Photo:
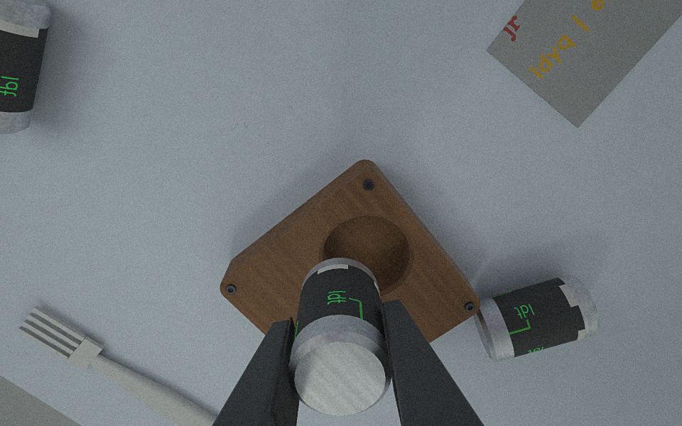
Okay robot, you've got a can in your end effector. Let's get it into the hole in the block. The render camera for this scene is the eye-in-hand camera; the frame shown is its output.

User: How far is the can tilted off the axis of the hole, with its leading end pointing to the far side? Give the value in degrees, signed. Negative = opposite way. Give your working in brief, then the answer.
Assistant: Leading end at (340, 289)
30 mm back along its center line: (340, 337)
If it were straight, that would be at (341, 340)
The difference has a component of 3.0 px to the near side
At about 2.56 px/mm, that's 3.0 / 2.56 = 1.2 mm
Its rear end leans asin(1.2 / 30) = 2° that way, so its leading end points to the far side
Answer: 2
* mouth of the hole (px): (366, 257)
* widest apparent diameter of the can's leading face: 66 px
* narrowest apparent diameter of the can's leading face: 58 px
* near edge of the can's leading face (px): (337, 260)
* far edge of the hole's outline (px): (369, 295)
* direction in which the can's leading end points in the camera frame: [0.00, -0.34, 0.94]
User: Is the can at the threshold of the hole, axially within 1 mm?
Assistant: no
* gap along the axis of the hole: 24.5 mm
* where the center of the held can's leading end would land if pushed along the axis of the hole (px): (339, 259)
